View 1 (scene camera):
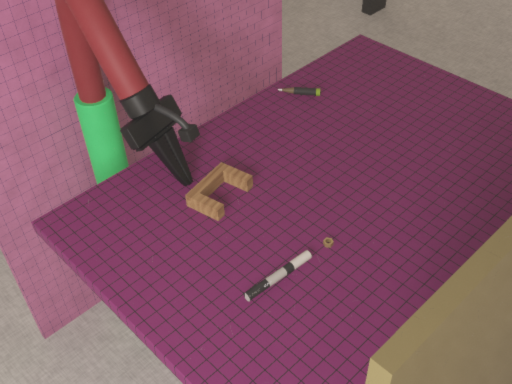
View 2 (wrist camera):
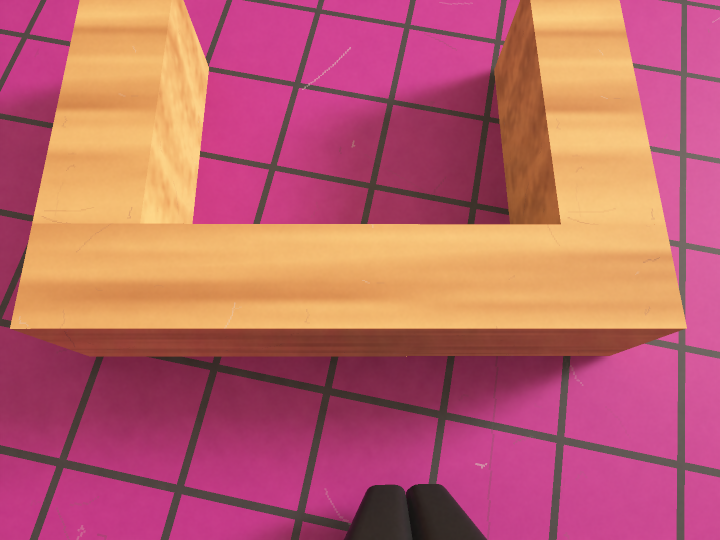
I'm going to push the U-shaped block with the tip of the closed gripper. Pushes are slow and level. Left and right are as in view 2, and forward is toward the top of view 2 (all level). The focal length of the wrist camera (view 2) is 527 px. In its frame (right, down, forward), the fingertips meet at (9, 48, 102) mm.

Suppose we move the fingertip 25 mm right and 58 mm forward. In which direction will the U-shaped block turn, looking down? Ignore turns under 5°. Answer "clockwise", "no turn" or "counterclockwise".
counterclockwise

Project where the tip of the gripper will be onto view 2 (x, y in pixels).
(506, 239)

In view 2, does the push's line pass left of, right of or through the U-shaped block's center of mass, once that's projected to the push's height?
Right of it

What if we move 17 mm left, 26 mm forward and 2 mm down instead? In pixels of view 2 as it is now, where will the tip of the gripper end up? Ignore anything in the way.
(318, 383)
